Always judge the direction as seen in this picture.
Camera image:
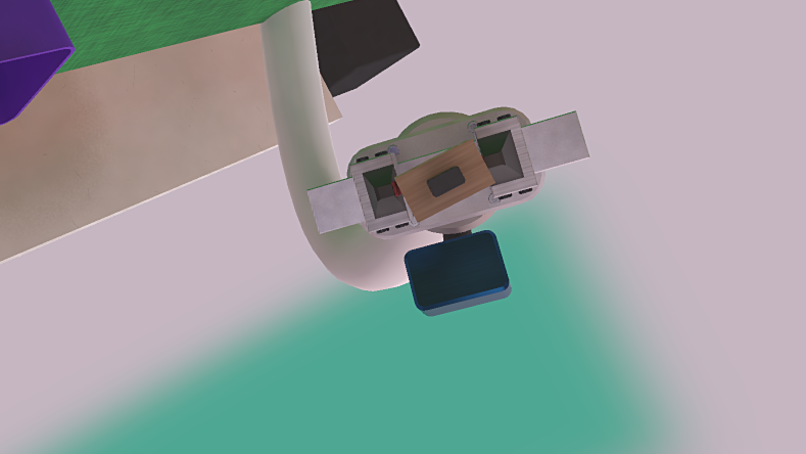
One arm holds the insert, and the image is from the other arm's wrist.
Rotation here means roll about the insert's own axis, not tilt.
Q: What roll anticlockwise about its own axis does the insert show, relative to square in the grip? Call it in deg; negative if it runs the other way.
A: +11
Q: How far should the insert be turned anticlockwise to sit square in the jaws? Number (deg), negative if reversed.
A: -11
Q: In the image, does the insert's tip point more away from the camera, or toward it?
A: Toward
